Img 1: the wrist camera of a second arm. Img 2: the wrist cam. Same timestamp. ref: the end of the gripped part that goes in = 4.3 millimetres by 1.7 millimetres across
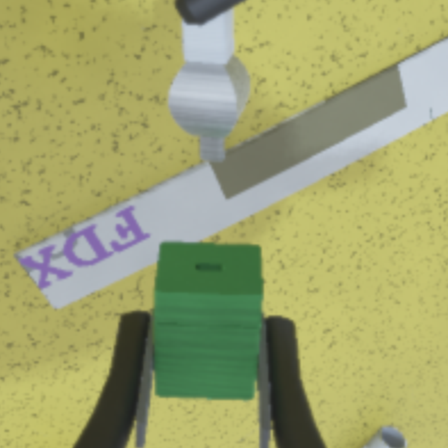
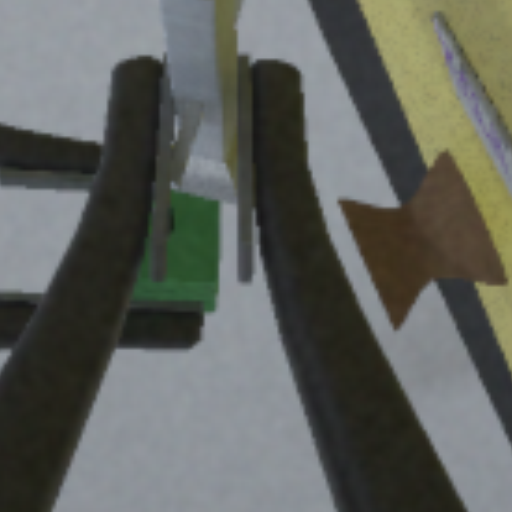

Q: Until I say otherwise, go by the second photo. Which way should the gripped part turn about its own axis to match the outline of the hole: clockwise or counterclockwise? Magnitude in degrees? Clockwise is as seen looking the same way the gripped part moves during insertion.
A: Can't tell exactly from this view: somewhere between 3° counterclockwise and 32° counterclockwise. I'd look again from closer, or from another side.
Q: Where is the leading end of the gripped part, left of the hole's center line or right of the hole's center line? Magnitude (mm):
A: Right, 6.6 mm
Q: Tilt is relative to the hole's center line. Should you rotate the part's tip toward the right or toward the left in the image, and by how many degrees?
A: Toward the left, 2°
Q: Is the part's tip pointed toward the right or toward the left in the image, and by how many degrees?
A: Toward the right, 2°
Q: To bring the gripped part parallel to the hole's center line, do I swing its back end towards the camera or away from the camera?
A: Towards
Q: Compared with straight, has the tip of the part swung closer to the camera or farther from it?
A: closer
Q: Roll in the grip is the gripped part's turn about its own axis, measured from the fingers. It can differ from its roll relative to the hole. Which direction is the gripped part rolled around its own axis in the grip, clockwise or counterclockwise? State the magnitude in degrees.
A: Unclear from this view: probably between 34° clockwise and 5° clockwise. A closer look or another angle would help.
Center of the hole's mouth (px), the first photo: (209, 267)
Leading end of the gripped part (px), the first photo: (212, 158)
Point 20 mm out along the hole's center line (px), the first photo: (213, 161)
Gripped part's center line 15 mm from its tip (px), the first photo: (209, 75)
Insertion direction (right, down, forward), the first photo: [-0.01, 0.93, 0.38]
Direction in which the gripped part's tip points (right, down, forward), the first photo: [0.05, 0.91, 0.41]
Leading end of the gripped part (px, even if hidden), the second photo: (215, 184)
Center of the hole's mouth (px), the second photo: (165, 219)
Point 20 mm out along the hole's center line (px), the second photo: (163, 179)
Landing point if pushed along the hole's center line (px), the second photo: (213, 219)
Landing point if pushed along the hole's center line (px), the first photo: (209, 245)
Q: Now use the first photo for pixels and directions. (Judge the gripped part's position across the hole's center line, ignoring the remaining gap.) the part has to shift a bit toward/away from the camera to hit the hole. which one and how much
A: toward, 6.6 mm
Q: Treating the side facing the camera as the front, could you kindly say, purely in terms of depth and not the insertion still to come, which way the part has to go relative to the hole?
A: Toward the front
